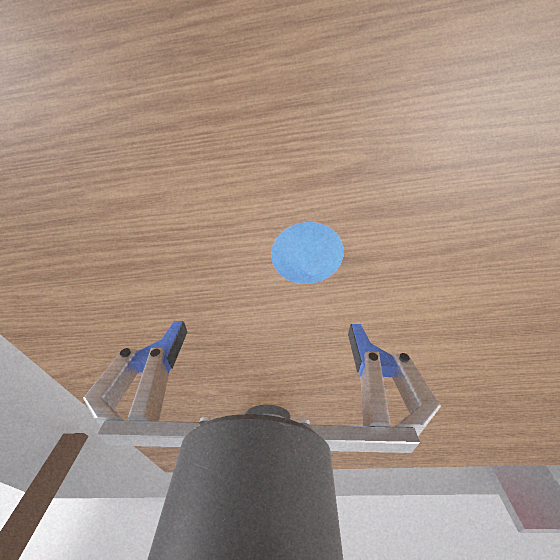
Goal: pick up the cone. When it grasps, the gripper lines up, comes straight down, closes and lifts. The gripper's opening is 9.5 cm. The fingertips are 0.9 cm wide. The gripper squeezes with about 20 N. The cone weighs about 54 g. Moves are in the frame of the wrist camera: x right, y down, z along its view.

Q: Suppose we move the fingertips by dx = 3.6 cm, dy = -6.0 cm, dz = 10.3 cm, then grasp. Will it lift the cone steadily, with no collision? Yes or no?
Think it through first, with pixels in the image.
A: Open fingertips: (260, 247) and (357, 248)
Their height above the table: 2.4 cm
Way in: clear.
Between the pads: nothing. They close 0.6 cm short of it.
Answer: No

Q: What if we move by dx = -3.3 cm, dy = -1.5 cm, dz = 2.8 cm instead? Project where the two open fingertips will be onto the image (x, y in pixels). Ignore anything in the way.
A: (152, 297) and (289, 299)

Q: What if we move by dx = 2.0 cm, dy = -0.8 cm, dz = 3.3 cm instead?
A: (231, 307) and (365, 309)

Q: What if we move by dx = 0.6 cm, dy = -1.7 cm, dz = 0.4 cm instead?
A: (198, 296) and (357, 299)

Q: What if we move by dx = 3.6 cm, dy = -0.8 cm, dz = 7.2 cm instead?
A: (258, 302) and (368, 303)
